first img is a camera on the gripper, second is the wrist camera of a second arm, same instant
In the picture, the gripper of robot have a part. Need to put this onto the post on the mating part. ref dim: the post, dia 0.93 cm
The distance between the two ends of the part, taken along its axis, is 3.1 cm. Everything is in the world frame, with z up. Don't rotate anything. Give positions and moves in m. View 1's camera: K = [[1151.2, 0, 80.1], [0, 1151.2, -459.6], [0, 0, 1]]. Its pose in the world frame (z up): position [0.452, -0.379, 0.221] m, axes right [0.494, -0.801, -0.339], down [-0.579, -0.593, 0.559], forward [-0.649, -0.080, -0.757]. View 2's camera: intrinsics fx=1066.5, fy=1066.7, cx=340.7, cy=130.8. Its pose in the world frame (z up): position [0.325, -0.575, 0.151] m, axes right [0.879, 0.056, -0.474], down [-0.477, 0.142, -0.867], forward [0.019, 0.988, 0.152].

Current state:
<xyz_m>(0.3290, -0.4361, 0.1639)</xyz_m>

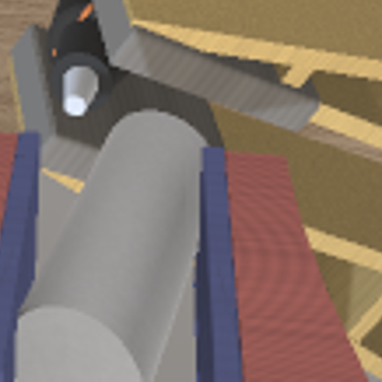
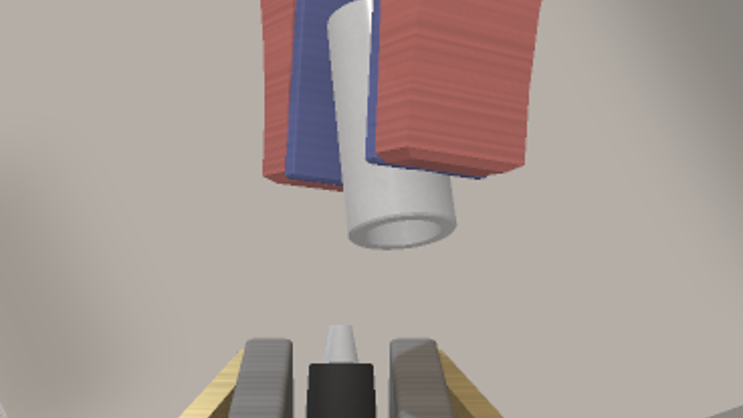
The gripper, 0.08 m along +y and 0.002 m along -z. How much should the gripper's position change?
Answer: (0.0000, 0.0800, -0.0020)

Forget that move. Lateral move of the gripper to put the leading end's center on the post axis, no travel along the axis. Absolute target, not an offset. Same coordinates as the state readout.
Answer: (0.3212, -0.4272, 0.1668)
